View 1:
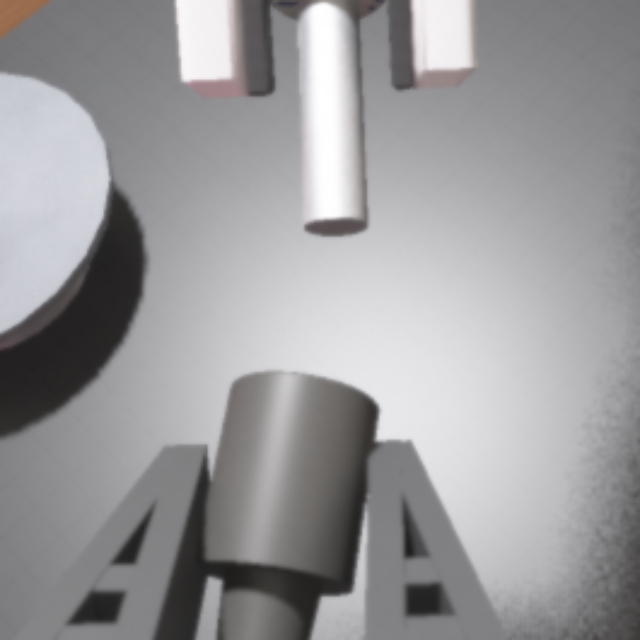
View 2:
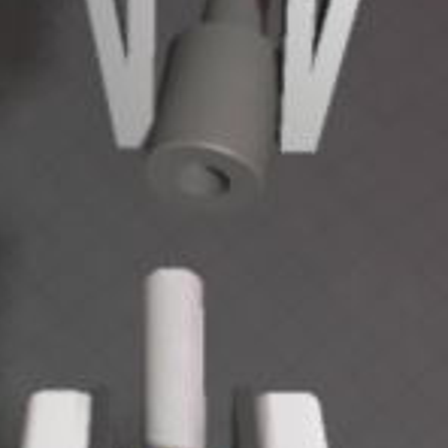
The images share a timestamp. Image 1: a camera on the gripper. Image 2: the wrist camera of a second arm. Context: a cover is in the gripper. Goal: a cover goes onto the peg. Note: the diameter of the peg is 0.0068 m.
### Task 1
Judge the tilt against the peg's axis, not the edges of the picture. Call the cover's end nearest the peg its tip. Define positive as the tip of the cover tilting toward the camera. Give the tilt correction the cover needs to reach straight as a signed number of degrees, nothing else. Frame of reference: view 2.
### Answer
8.8
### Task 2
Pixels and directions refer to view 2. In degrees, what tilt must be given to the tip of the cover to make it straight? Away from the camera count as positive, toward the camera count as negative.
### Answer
-8.8°
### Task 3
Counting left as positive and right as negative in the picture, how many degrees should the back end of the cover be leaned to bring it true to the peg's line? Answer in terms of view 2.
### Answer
10.7°
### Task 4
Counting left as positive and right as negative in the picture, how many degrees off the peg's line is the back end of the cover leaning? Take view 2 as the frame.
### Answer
-10.7°
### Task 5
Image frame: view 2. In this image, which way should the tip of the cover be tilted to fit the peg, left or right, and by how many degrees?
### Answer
Right, 10.7 degrees
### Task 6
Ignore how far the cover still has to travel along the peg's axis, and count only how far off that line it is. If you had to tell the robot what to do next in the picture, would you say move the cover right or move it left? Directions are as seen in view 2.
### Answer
I'd say move it left.
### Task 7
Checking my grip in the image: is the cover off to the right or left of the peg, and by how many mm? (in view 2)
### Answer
Right, 3.7 mm
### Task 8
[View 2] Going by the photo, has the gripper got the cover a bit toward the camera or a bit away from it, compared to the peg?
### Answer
A bit away from the camera, 1.3 mm.
